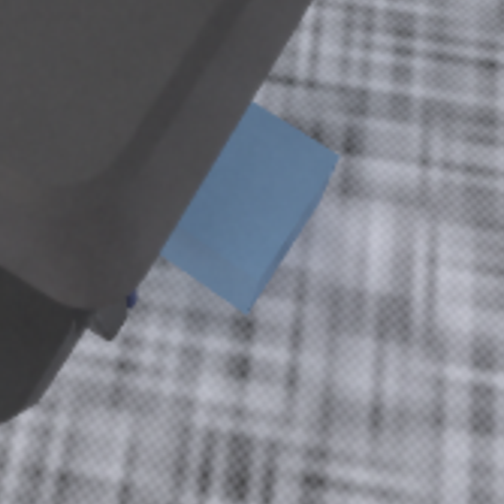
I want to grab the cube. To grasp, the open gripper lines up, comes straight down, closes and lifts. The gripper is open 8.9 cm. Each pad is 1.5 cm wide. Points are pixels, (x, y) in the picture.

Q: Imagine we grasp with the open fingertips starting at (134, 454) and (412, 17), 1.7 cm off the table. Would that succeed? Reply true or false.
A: true
